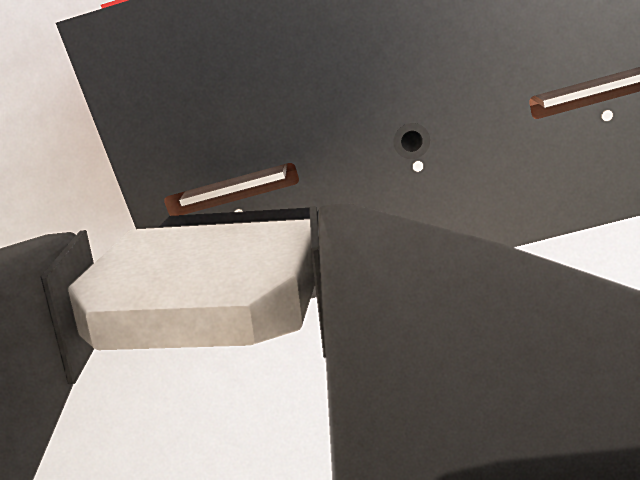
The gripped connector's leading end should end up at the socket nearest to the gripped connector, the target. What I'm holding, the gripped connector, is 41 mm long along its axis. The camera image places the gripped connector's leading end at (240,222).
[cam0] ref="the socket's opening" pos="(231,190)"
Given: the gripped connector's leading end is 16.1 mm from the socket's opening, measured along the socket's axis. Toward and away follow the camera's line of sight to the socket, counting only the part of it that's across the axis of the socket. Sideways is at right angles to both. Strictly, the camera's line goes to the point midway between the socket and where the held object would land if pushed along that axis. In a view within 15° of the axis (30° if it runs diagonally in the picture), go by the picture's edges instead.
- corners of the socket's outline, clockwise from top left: (162,197), (293,161), (300,183), (170,218)
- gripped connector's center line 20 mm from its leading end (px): (211,265)
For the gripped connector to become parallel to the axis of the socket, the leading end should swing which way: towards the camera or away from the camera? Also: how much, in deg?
3° away
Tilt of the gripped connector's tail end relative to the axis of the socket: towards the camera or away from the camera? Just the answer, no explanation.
away
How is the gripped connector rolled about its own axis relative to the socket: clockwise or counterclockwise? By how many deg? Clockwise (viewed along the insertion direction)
10° clockwise
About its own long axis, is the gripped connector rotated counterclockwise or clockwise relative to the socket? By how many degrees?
10° clockwise
